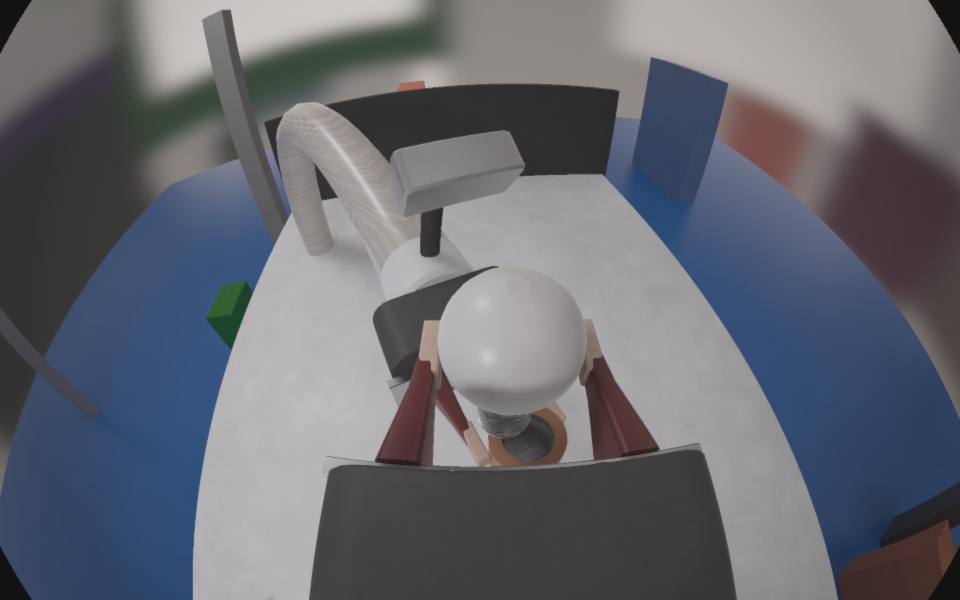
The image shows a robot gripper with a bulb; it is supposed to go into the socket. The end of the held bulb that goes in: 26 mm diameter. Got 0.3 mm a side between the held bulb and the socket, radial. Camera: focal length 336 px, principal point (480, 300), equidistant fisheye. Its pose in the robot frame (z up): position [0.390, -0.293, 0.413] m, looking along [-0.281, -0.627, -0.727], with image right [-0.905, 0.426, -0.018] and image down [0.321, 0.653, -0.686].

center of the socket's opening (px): (528, 437)
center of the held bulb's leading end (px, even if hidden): (503, 415)
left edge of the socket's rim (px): (501, 434)
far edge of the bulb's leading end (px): (506, 395)
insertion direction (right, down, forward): [0.03, 0.73, 0.69]
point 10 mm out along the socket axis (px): (530, 429)
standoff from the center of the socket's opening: 9.3 mm
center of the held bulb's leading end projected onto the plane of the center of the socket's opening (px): (503, 423)
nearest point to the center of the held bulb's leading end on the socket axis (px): (529, 429)
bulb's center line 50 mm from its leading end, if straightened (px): (507, 353)
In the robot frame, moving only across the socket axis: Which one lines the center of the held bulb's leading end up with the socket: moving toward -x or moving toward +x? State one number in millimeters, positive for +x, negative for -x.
-7.5
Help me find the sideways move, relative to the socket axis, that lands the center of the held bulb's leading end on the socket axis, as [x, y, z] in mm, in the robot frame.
[-7.5, 12.5, 0.6]
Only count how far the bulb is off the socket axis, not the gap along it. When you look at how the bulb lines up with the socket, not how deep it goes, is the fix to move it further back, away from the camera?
No
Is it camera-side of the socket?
No.
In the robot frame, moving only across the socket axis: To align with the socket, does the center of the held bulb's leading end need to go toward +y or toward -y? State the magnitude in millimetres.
+y, 12.5 mm
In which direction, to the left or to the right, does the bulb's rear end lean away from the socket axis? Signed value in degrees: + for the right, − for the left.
2
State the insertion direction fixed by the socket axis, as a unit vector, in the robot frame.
[0.01, 0.06, -1.00]
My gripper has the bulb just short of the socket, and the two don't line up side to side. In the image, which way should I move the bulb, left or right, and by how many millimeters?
Right, 13.4 mm
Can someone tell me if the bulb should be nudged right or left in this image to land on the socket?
It should be nudged right.
